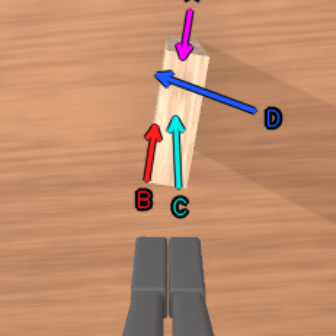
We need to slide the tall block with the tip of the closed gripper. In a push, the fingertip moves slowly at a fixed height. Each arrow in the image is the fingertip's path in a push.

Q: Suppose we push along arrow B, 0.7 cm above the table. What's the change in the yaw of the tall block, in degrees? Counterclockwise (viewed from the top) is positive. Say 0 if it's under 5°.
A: 0
